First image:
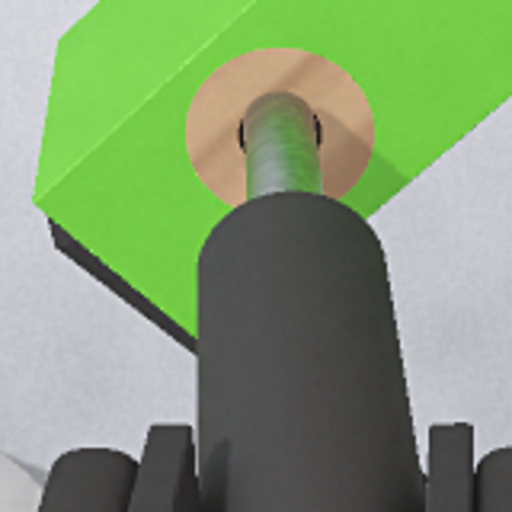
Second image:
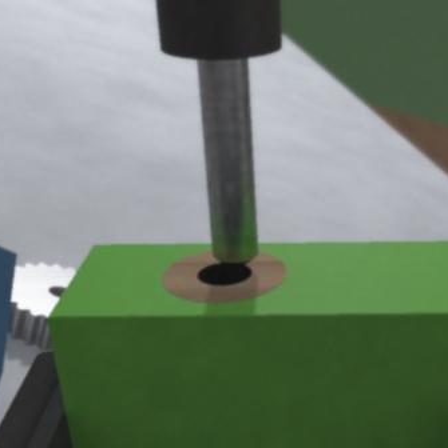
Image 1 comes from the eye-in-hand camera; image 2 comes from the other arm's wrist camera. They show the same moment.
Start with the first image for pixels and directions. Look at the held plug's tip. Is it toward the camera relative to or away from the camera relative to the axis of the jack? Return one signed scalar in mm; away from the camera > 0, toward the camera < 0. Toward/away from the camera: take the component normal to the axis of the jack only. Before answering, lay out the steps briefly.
The first image: tip at (278, 119), jack at (280, 134)
The second image: tip at (235, 259), jack at (224, 274)
Let g be the gap along the axis, d the offset away from the first image's camera, and s the offset to the right in the first image
s ≈ 0.0 mm
In the first image it looks -0.9 mm out along the axis: 0.44 g + 0.9 d = -0.9
In the second image it looks 1.2 mm out along the axis: 0.9 g - 0.27 d - 0.33 s = 1.2
Solving: g = 0.9 mm, d = -1.4 mm
Final answer: -1.4
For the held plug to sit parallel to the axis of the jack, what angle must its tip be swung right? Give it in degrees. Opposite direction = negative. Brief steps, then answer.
Tip at (278, 119)
30 mm back along its center line: (303, 409)
If it were straight, that would be at (295, 415)
The difference has a component of 8.8 px right
At about 22.81 px/mm, that's 8.8 / 22.81 = 0.4 mm
Its tail end leans asin(0.4 / 30) = 1° that way, so its tip points left
Final answer: 1
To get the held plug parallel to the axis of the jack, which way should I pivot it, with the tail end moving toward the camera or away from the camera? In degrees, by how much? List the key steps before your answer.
If it were straight, the held plug would be seen about 26° from end-on
It's seen about 25° from end-on
Its tail end leans 26 - 25 = 1° toward the camera, so its tip points away from the camera
Final answer: Away, 1°
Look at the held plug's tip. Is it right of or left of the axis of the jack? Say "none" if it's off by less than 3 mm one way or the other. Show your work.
Tip at (278, 119), jack at (280, 134)
Gap along the axis ≈ 0.9 mm
Pushed straight in, it lands at (278, 112)
Its miss has a component of 0.7 px left
Scale that way ≈ 17.71 px/mm
Offset = 0.7 / 17.71 = 0.0 mm
Final answer: none
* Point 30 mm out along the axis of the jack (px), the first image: (297, 430)
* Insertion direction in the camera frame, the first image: [-0.11, -0.54, 0.83]
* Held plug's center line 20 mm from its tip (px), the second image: (220, 20)
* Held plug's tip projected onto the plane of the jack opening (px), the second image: (236, 268)
